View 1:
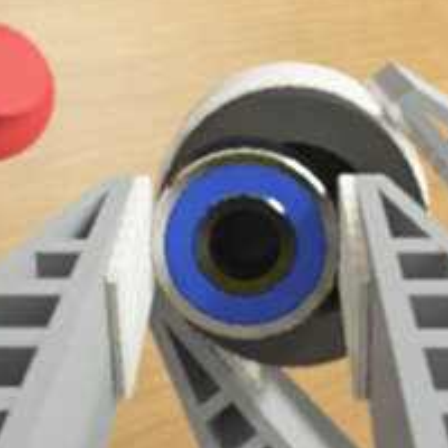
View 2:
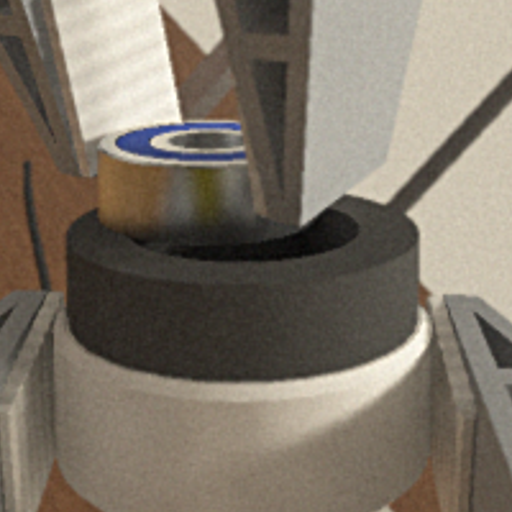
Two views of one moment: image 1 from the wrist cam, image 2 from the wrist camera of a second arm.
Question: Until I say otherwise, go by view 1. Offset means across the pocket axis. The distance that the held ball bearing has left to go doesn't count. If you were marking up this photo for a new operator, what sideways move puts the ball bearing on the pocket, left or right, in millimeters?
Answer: Right, 6 mm
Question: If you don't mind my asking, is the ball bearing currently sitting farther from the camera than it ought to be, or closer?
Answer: closer
